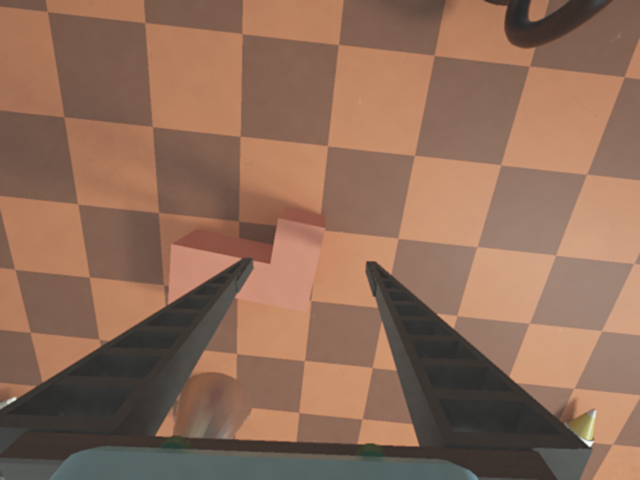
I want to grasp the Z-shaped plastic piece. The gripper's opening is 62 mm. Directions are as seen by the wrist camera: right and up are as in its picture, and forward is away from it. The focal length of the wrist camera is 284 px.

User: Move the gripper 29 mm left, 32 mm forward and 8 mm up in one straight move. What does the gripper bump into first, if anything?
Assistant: The Z-shaped plastic piece

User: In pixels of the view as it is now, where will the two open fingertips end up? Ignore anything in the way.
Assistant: (221, 247) and (314, 249)

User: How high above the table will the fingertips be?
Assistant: 16 mm

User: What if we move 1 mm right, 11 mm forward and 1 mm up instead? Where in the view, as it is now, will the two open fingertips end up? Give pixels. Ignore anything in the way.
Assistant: (259, 259) and (363, 262)

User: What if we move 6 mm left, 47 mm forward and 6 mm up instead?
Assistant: (261, 249) and (347, 251)

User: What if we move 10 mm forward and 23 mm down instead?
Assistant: (257, 300) and (362, 303)

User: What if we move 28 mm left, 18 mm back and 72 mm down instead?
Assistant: (187, 412) and (313, 417)
